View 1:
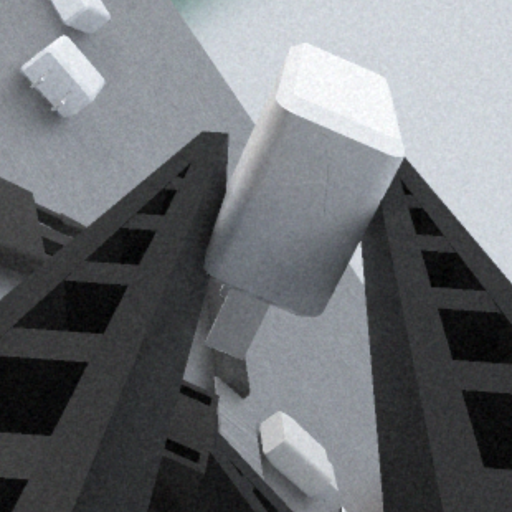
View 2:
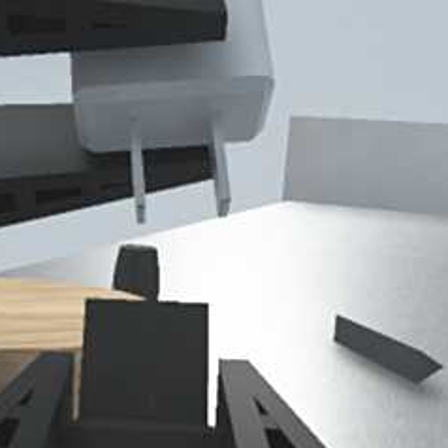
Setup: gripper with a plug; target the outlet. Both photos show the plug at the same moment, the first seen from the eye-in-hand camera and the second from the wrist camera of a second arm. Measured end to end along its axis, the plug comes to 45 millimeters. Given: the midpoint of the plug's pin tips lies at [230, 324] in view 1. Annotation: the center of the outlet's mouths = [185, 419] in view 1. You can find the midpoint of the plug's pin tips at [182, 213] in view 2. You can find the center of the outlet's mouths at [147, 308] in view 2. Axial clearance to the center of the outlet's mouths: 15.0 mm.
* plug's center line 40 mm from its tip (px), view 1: [331, 113]
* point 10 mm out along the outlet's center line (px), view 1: [212, 367]
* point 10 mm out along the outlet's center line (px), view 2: [150, 243]
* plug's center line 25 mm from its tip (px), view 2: [168, 73]
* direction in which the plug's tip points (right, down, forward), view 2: [0.08, 0.93, -0.36]
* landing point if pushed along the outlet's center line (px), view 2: [180, 309]
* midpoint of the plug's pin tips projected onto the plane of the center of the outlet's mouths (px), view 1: [190, 399]
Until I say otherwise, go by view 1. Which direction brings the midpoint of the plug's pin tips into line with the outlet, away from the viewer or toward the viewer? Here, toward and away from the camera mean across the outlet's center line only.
toward
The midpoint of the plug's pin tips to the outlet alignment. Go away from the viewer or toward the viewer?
toward
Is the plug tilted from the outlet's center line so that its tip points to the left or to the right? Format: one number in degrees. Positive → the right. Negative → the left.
2
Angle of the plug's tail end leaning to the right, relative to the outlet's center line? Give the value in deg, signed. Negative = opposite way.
-2
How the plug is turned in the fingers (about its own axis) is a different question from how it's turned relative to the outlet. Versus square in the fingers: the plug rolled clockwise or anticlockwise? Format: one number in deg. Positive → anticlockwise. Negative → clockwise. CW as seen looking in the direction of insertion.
-1
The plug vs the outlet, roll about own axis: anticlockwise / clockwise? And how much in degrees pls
0°
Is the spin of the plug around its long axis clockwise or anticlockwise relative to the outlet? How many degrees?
0°
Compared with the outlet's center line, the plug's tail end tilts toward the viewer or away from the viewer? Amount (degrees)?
toward, 7°
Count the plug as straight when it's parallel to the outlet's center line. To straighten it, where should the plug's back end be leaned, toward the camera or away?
It should be leaned away from the camera.
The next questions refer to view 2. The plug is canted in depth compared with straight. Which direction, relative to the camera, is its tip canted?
Toward the camera
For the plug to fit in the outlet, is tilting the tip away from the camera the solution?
Yes
